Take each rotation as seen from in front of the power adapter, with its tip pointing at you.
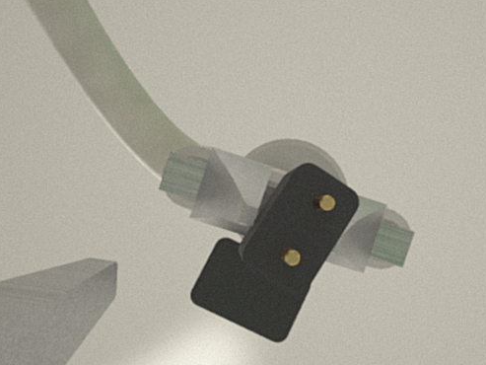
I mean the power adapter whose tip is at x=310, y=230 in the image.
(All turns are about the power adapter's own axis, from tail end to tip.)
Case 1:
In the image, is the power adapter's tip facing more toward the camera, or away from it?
toward
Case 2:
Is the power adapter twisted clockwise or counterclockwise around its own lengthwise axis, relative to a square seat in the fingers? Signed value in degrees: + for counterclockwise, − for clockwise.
-15
